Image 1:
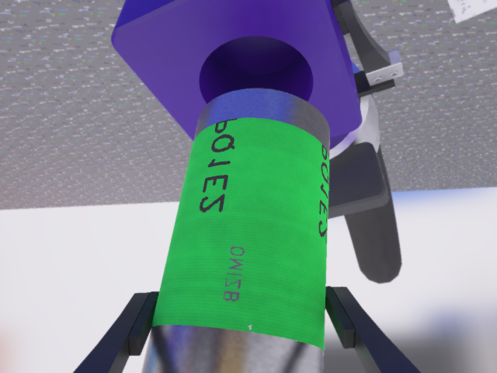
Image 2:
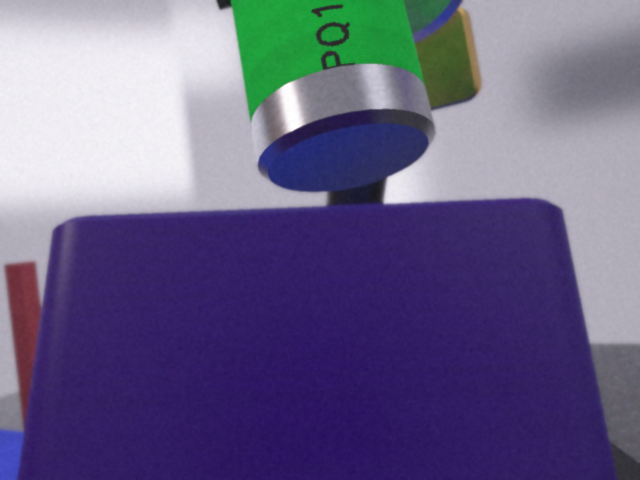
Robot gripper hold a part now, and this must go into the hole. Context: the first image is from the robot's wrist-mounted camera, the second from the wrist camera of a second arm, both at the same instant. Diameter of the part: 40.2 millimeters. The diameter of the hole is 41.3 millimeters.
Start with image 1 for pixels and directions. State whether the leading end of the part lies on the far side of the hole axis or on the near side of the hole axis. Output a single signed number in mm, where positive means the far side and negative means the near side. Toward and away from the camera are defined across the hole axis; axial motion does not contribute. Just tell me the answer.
-6
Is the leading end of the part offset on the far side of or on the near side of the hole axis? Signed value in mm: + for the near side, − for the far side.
6
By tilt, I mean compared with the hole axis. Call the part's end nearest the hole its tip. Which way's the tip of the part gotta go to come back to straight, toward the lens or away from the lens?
Away
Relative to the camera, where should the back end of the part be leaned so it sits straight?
Toward the camera
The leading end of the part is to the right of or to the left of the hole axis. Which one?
right
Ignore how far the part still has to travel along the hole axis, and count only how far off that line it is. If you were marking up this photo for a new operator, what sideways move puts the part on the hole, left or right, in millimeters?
Left, 3 mm
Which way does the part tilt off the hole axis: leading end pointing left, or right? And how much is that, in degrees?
5 degrees right
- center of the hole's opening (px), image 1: (255, 86)
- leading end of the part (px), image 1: (263, 128)
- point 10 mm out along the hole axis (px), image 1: (255, 106)
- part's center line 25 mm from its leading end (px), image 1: (254, 201)
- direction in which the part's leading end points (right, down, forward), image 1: [0.12, -0.88, 0.46]
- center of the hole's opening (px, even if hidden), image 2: (329, 275)
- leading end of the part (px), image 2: (348, 162)
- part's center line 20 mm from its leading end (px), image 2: (331, 83)
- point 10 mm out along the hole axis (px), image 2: (327, 228)
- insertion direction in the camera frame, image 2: [0.04, 0.95, -0.31]
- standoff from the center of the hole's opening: 27 mm
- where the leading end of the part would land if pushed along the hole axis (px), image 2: (355, 280)
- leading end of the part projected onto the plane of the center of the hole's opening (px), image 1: (264, 72)
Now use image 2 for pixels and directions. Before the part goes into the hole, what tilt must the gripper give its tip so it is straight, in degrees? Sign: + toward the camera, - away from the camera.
+5°
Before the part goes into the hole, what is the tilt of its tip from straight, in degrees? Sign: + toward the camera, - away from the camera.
-5°
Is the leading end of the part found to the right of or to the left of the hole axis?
right
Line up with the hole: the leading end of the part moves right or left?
left
